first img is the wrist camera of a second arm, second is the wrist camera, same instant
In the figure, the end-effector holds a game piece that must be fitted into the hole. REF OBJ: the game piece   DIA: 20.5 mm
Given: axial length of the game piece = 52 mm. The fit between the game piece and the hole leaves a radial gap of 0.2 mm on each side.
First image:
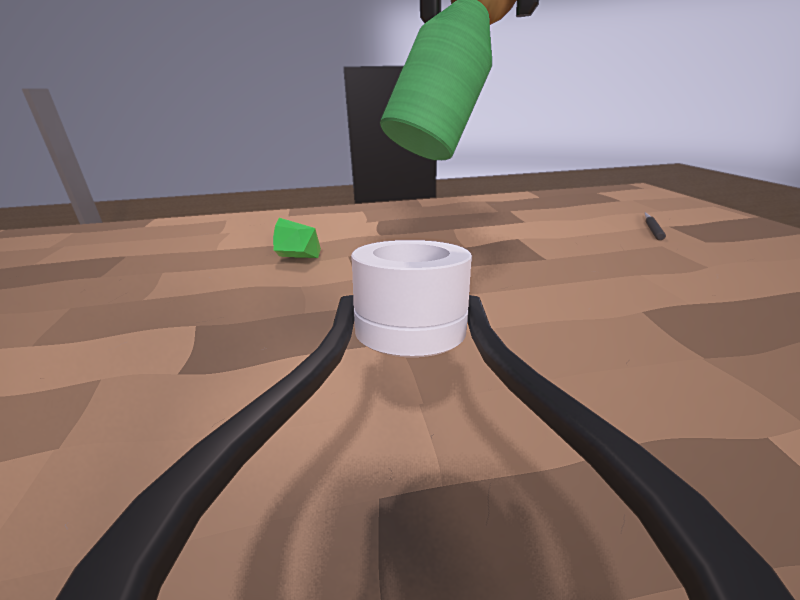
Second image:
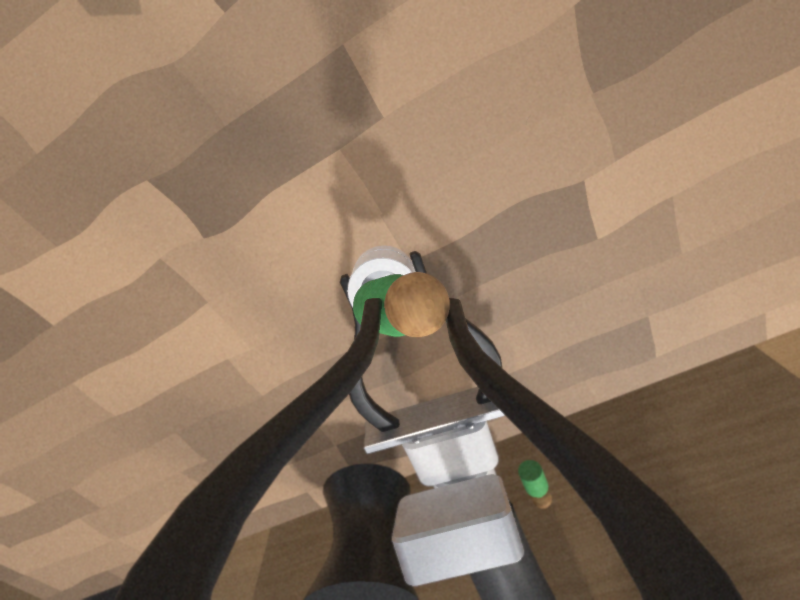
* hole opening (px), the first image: [411, 252]
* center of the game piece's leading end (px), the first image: [415, 141]
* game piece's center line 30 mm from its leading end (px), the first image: [464, 30]
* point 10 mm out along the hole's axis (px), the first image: [411, 214]
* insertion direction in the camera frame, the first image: [0.00, 0.94, 0.35]
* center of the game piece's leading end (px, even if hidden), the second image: [378, 305]
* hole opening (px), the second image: [382, 292]
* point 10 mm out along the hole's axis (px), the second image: [382, 300]
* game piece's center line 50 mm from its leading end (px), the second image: [426, 304]
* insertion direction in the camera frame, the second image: [-0.01, -0.37, 0.93]
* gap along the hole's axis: 27.9 mm
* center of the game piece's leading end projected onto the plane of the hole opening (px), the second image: [381, 282]
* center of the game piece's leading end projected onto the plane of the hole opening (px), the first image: [414, 248]
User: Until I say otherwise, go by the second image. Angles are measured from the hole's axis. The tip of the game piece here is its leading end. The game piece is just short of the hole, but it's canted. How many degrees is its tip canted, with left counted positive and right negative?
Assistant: +15°
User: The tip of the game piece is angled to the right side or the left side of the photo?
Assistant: It is angled to the left side.
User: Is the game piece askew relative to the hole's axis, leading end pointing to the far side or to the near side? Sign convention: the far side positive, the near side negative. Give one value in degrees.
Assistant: 25
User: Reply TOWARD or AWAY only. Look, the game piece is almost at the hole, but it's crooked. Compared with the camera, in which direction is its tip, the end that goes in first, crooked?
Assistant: AWAY
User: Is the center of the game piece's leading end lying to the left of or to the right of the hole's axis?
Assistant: left
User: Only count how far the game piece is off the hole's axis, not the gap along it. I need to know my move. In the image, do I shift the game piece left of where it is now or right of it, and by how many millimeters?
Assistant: Right of it, 1.1 mm
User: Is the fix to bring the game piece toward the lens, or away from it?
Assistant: Away from the lens, 4.7 mm.
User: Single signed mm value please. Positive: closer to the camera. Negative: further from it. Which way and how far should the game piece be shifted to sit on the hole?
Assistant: -4.7
